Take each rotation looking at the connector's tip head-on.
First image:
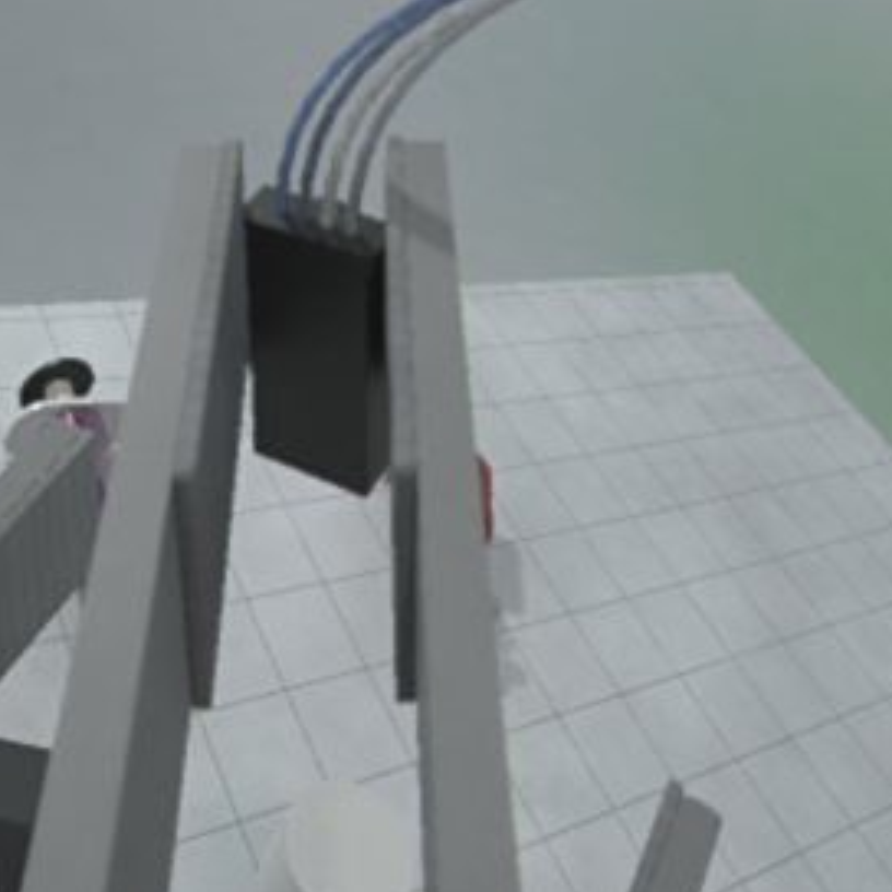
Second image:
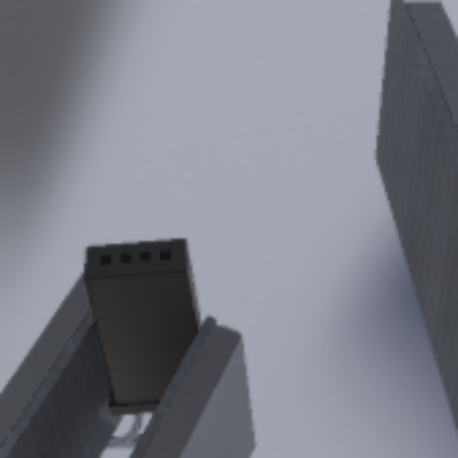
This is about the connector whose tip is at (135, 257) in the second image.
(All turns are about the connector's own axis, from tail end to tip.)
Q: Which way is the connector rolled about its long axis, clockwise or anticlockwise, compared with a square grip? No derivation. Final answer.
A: Anticlockwise
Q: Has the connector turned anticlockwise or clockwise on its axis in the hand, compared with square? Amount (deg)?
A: 28° anticlockwise
